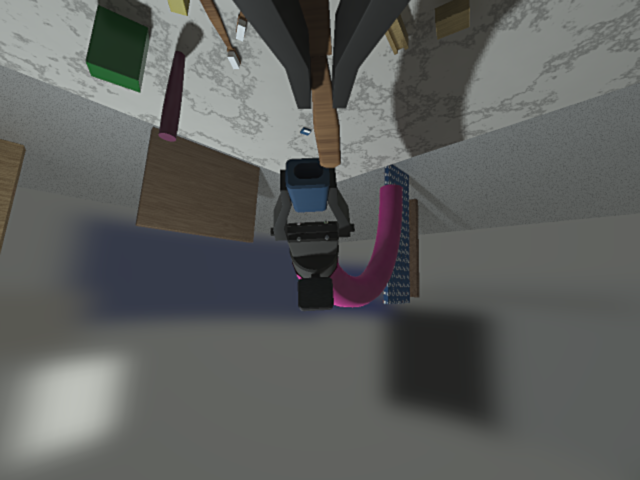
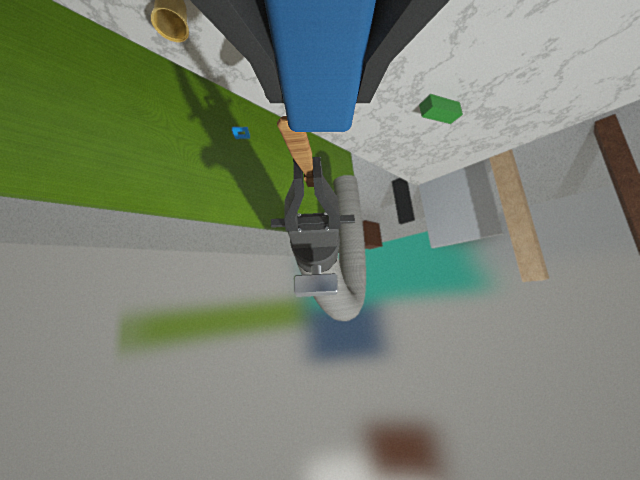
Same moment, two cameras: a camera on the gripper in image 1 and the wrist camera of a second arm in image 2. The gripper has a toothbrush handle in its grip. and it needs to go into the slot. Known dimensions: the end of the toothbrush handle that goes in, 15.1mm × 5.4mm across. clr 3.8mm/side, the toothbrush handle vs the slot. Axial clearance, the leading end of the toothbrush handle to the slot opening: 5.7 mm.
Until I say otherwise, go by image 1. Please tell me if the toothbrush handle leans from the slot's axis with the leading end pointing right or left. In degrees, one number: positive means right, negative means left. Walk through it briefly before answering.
Leading end at [330, 165]
50 mm back along its center line: [325, 116]
If it were straight, that would be at [335, 122]
The difference has a component of 9.6 px left
At about 1.85 px/mm, that's 9.6 / 1.85 = 5.2 mm
Its back end leans asin(5.2 / 50) = 6° that way, so its leading end points right
Final answer: 6

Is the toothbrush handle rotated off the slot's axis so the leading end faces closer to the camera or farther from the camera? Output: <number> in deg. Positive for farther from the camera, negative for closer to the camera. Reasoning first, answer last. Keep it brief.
Leading end at [330, 165]
50 mm back along its center line: [325, 116]
If it were straight, that would be at [335, 122]
The difference has a component of 6.0 px farther from the camera
At about 1.67 px/mm, that's 6.0 / 1.67 = 3.6 mm
Its back end leans asin(3.6 / 50) = 4° that way, so its leading end points closer to the camera
Final answer: -4

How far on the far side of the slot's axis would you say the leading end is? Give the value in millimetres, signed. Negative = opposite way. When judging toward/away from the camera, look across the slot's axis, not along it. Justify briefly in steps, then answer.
Image 1: leading end at [330, 165], slot at [308, 170]
Image 2: leading end at [288, 118], slot at [318, 112]
Let g be the gap along the axis, d the offset away from image 1's camera, and s the offset to the right in image 1
s ≈ 16.7 mm
In image 1 it looks 2.3 mm out along the axis: 0.43 g + 0.9 d - 0.09 s = 2.3
In image 2 it looks 2.9 mm out along the axis: 0.62 g - 0.78 d + 0.03 s = 2.9
Solving: g = 5.7 mm, d = 1.5 mm
Final answer: 1.5

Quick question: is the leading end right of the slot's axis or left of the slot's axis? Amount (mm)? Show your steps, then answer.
Leading end at [330, 165], slot at [308, 170]
Gap along the axis ≈ 5.7 mm
Pushed straight in, it lands at [330, 168]
Its miss has a component of 22.1 px right
Scale that way ≈ 1.32 px/mm
Offset = 22.1 / 1.32 = 16.7 mm
Final answer: Right, 16.7 mm
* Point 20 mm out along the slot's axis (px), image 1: [307, 157]
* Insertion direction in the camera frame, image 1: [0.00, 0.17, 0.99]
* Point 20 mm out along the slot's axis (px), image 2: [318, 134]
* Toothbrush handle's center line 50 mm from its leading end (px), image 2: [303, 157]
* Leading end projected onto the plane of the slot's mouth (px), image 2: [286, 111]

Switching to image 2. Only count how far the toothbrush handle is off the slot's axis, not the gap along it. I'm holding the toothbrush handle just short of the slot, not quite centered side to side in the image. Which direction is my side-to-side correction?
Rightward.
